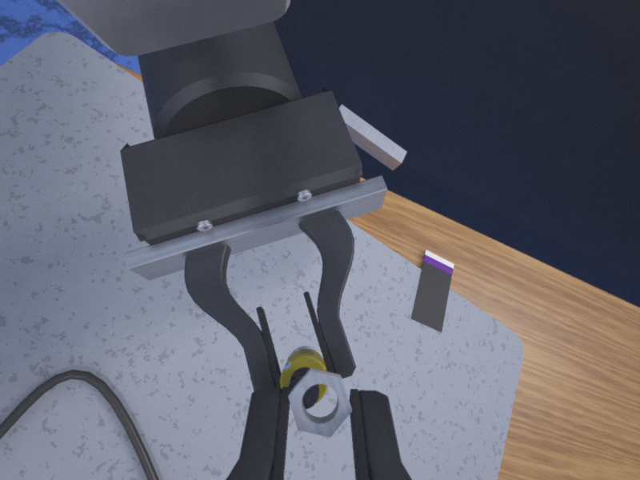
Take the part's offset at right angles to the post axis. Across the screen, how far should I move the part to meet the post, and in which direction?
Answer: 4.1 mm to the left
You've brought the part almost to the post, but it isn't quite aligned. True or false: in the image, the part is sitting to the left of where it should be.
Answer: False
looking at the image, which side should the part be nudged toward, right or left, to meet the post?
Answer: left
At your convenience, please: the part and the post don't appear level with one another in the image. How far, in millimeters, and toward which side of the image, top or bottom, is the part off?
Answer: Toward the bottom, 1.1 mm
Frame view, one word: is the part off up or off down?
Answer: down
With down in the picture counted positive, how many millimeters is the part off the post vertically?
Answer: 1.1 mm
